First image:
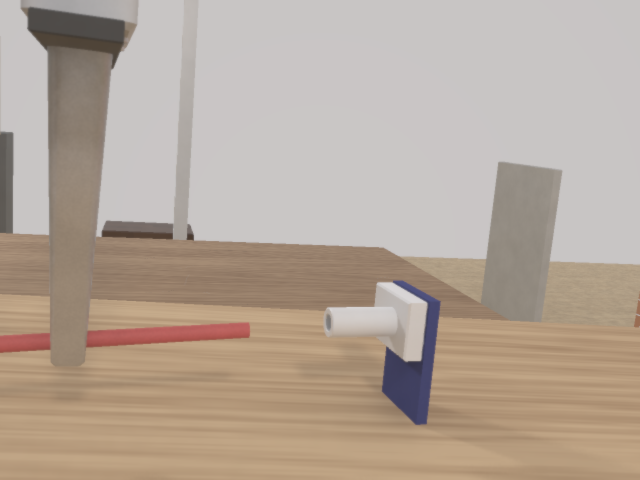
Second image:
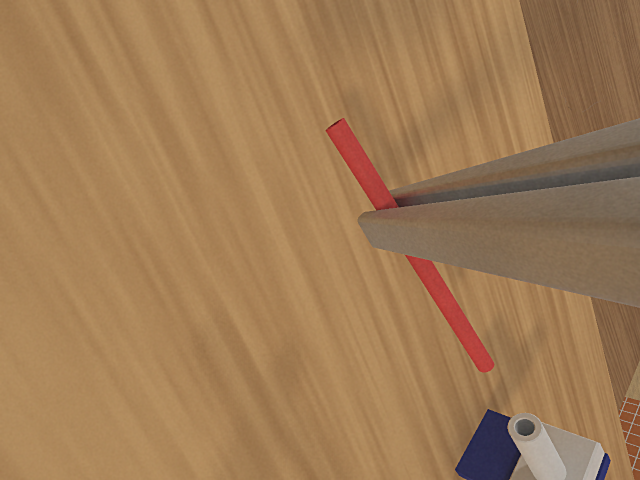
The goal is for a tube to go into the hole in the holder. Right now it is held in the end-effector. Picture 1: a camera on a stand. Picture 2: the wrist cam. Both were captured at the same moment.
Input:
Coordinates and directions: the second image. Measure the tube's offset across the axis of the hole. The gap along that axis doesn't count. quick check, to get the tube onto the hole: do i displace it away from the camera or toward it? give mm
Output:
toward the camera, 2 mm
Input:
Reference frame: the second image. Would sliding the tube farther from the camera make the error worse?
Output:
Yes
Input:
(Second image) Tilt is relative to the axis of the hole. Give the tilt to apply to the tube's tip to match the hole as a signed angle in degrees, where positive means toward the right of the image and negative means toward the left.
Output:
-1.9°
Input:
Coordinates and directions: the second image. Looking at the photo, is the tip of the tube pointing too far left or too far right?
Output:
It's pointing too far right.
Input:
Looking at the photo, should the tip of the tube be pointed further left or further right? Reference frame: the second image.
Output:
It should be pointed further left.
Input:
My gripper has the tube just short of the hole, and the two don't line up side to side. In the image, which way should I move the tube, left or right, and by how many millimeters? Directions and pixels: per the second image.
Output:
Right, 1 mm
